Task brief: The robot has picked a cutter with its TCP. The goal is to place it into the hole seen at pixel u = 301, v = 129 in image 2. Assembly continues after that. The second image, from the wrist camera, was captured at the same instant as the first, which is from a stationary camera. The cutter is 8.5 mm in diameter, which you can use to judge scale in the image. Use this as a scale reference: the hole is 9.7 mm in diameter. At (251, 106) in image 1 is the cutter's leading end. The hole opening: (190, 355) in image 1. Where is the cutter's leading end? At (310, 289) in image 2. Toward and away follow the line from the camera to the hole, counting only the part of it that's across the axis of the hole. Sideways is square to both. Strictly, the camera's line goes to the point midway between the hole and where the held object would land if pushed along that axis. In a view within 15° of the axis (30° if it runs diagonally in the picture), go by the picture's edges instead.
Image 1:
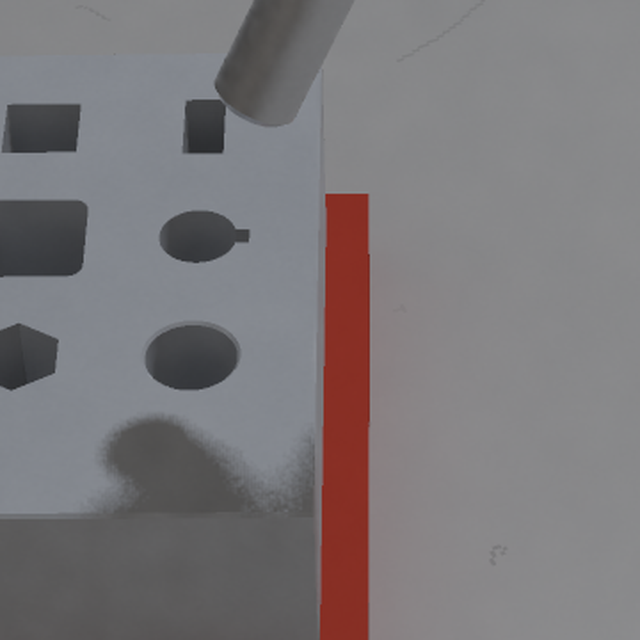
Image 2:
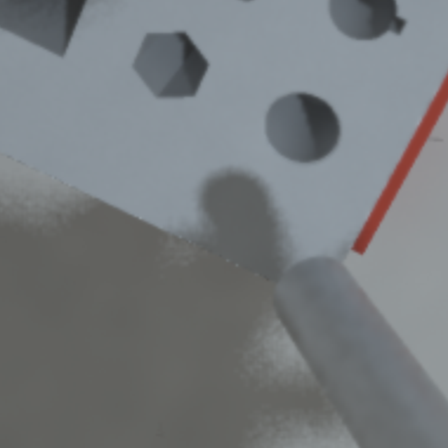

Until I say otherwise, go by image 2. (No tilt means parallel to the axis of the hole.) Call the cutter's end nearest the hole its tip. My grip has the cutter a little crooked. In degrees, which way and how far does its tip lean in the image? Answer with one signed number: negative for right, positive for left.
27°
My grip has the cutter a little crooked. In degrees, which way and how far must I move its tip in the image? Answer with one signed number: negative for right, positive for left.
-27°
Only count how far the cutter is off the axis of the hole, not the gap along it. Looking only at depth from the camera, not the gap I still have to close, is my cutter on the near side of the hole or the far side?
It's on the far side.
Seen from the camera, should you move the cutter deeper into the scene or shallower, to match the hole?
Shallower
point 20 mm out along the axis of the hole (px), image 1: (180, 210)
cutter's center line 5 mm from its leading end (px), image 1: (272, 63)
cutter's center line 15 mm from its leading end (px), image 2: (364, 367)
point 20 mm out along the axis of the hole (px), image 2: (270, 199)
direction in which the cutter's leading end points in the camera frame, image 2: [-0.41, -0.34, 0.84]
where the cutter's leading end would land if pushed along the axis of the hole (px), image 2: (353, 155)
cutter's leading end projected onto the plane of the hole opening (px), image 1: (263, 355)
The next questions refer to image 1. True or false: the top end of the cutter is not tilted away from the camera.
False
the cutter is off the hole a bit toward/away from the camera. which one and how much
toward, 1 mm
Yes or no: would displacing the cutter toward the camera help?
No
